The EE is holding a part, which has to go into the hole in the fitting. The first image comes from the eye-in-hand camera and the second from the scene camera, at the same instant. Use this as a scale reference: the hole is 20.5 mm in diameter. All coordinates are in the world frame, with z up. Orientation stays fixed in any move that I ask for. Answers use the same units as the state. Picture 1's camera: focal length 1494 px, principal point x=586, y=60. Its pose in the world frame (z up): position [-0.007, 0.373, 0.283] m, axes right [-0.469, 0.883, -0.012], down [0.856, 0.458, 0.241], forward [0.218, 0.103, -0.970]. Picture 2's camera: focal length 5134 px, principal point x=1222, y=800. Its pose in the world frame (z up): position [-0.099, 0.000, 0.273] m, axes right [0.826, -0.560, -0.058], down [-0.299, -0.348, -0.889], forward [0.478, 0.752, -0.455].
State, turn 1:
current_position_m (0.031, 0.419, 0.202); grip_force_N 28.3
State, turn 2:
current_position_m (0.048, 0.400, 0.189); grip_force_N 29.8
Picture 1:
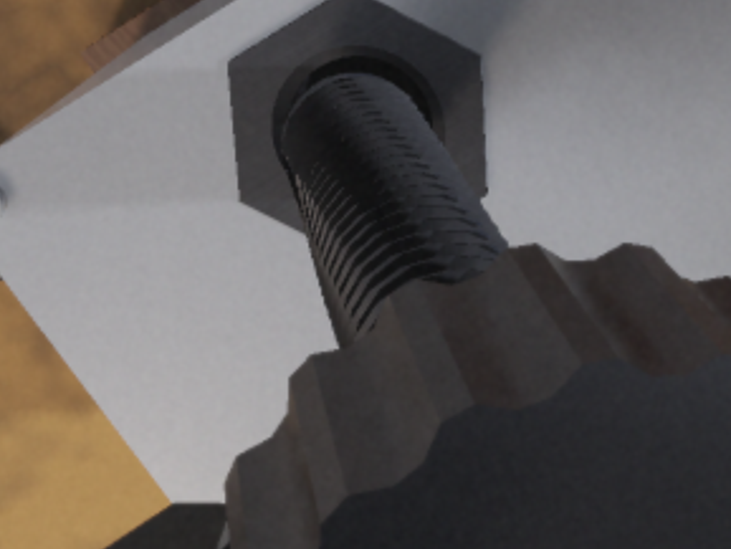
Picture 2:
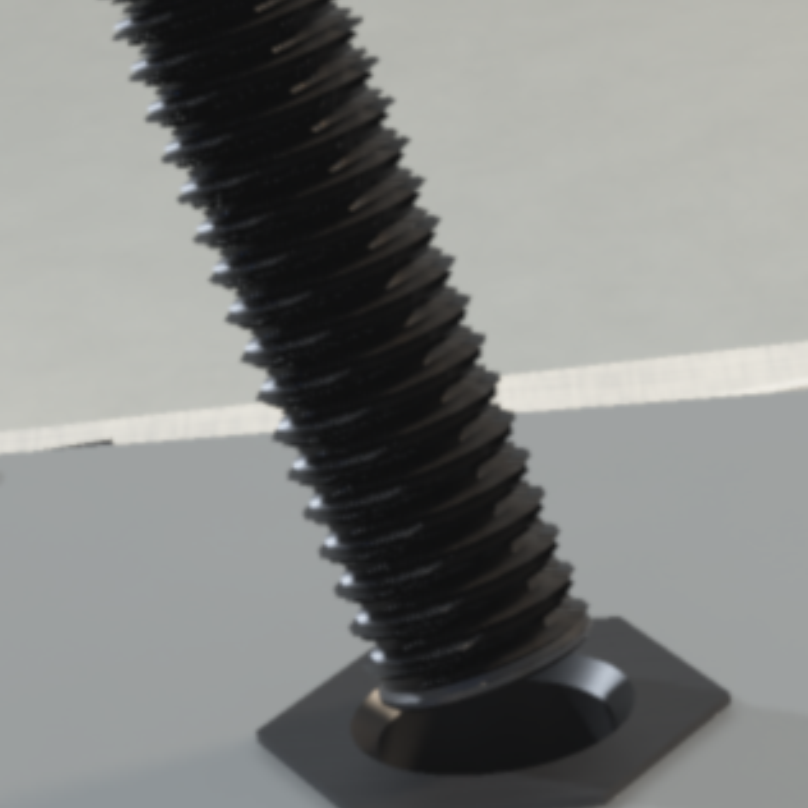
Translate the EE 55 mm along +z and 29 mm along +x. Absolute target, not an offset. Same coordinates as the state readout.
(0.077, 0.400, 0.244)

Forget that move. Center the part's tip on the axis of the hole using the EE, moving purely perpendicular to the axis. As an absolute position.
(0.048, 0.400, 0.189)

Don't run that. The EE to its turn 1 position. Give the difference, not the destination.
(-0.017, 0.019, 0.013)
